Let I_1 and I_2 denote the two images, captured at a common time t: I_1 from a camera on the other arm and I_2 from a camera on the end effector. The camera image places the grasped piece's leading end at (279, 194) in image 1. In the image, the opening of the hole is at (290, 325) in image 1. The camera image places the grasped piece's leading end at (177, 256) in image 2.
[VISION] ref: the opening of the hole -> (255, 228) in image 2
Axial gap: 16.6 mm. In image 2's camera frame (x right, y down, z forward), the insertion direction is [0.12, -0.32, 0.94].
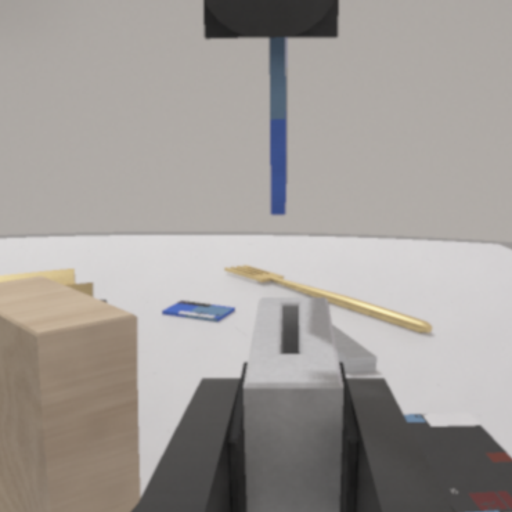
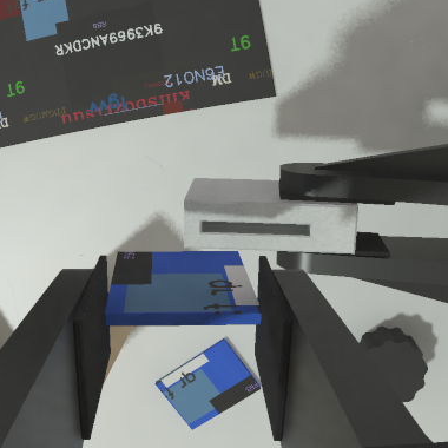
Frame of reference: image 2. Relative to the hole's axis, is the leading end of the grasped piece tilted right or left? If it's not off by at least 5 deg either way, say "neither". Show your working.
Leading end at (177, 256)
30 mm back along its center line: (183, 314)
If it were straight, that would be at (157, 314)
The difference has a component of 26.0 px right
At about 6.45 px/mm, that's 26.0 / 6.45 = 4.0 mm
Its back end leans asin(4.0 / 30) = 8° that way, so its leading end points left
So: left

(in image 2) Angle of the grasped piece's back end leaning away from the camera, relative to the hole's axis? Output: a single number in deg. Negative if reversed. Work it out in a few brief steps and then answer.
Leading end at (177, 256)
30 mm back along its center line: (183, 314)
If it were straight, that would be at (157, 314)
The difference has a component of 3.4 px closer to the camera
At about 5.92 px/mm, that's 3.4 / 5.92 = 0.6 mm
Its back end leans asin(0.6 / 30) = 1° that way, so its leading end points farther from the camera
So: -1

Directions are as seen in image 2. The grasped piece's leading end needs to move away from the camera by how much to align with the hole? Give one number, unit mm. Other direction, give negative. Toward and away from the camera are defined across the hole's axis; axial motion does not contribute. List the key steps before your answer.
Image 2: leading end at (177, 256), hole at (255, 228)
Image 1: leading end at (279, 194), hole at (290, 325)
Let g be the gap along the axis, d the offset away from image 2's camera, and s the offset to the right in image 2
s ≈ -15.3 mm
In image 2 it looks 4.8 mm out along the axis: 0.26 g + 0.94 d + 0.2 s = 4.8
In image 1 it looks 20.4 mm out along the axis: 0.96 g + 0.04 d - 0.28 s = 20.4
Solving: g = 16.6 mm, d = 3.8 mm
So: -3.8

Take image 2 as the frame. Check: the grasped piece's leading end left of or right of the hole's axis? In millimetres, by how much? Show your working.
Leading end at (177, 256), hole at (255, 228)
Gap along the axis ≈ 16.6 mm
Pushed straight in, it lands at (185, 233)
Its miss has a component of 68.3 px left
Scale that way ≈ 4.48 px/mm
Offset = 68.3 / 4.48 = 15.2 mm
So: left, 15.2 mm
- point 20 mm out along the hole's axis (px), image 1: (290, 182)
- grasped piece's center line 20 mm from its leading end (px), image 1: (279, 66)
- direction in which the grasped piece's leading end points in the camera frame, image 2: [-0.01, -0.32, 0.95]
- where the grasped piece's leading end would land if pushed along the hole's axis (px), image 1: (280, 297)

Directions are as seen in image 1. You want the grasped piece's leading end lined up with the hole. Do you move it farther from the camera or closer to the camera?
closer

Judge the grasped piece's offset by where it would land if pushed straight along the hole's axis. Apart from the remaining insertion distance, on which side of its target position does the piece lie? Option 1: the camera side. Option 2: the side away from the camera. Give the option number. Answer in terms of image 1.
2
